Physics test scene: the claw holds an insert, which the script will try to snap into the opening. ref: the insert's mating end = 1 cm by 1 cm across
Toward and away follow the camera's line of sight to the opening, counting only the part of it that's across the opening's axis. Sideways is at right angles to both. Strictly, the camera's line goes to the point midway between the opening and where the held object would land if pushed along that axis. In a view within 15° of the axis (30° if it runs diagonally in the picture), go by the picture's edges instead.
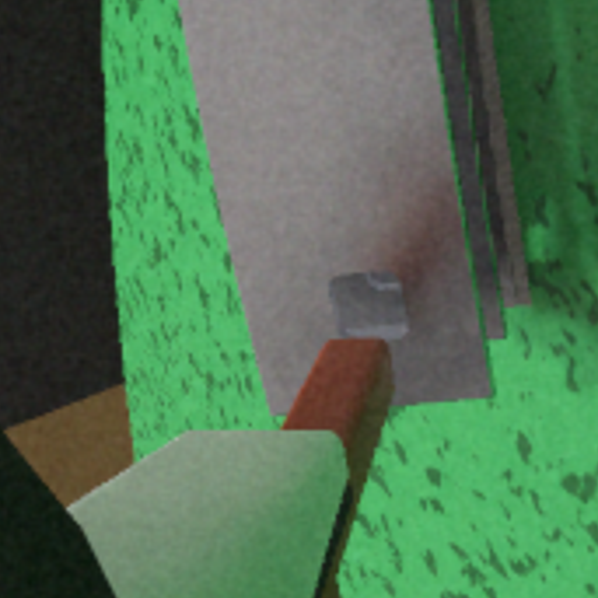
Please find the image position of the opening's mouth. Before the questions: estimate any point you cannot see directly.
(368, 307)
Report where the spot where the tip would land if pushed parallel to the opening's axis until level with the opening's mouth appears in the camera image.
(373, 338)
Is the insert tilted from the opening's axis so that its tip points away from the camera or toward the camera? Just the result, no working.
Away
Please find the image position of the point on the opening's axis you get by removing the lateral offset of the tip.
(352, 337)
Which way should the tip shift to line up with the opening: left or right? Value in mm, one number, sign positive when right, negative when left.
-3
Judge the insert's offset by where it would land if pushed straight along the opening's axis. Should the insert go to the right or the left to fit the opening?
It should go to the left.
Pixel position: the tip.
(358, 369)
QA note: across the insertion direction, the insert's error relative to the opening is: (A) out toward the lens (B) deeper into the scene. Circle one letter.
B
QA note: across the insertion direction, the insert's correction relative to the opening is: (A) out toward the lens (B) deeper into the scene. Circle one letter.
A
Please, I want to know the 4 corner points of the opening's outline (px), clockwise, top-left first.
(325, 276), (397, 268), (411, 337), (340, 344)
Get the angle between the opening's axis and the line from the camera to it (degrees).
26
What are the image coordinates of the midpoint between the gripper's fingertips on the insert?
(289, 561)
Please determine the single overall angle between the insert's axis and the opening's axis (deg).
6
